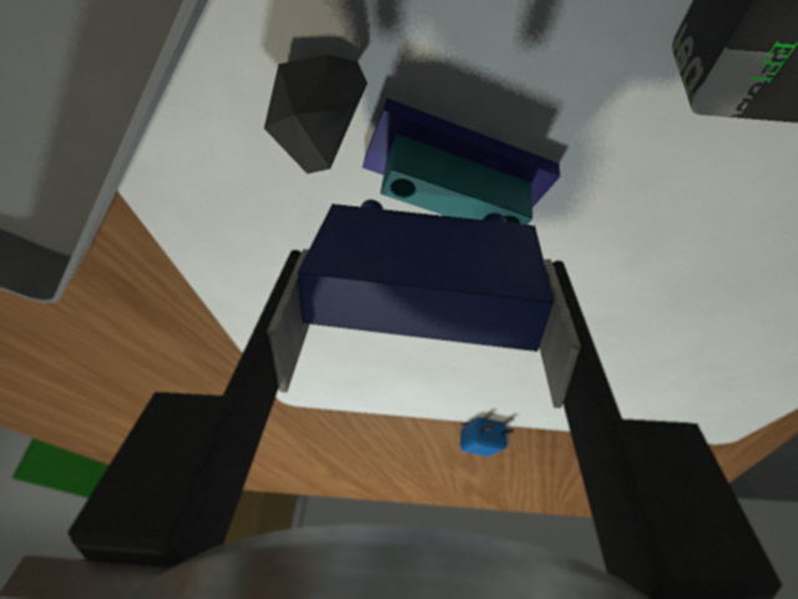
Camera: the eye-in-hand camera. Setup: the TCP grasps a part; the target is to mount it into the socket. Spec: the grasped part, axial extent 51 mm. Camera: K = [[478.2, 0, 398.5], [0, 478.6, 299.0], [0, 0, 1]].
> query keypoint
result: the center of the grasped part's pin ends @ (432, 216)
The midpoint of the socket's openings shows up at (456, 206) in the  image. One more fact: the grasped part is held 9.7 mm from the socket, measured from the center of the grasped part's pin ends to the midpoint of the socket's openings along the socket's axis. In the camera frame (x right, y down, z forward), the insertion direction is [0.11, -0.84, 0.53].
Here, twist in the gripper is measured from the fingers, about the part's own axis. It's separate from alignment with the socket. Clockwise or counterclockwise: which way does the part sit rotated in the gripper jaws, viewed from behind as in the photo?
Clockwise

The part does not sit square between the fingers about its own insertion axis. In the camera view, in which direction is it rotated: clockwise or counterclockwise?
Clockwise

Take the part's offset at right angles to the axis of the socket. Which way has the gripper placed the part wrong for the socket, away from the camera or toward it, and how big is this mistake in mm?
Toward the camera, 5.3 mm.

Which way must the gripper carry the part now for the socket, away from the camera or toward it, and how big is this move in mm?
Away from the camera, 5.3 mm.

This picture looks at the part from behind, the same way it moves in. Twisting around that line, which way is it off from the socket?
Counterclockwise.

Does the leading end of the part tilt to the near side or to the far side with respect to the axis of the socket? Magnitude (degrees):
far side, 21°

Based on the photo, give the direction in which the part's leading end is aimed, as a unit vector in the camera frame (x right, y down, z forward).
[0.11, -0.59, 0.80]

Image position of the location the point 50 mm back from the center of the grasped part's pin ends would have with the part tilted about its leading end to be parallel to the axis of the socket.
(418, 356)

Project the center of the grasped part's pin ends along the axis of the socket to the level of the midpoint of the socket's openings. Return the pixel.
(434, 194)

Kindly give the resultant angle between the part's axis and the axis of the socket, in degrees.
21°
